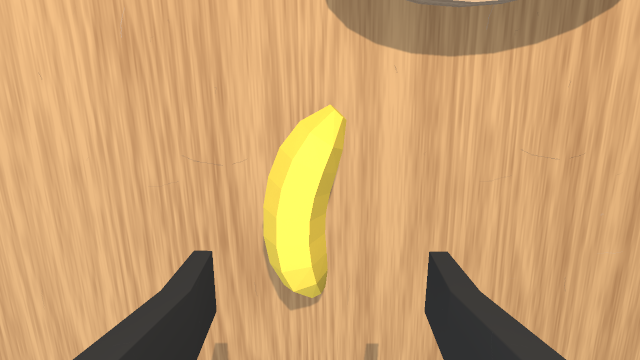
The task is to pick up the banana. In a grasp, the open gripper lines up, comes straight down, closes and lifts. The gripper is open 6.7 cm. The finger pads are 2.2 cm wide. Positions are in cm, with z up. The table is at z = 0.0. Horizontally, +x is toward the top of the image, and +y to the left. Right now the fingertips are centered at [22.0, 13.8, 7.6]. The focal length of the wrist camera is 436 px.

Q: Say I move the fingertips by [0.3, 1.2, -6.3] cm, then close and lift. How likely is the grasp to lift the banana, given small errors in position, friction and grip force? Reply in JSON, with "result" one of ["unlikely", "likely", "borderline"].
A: {"result": "borderline"}
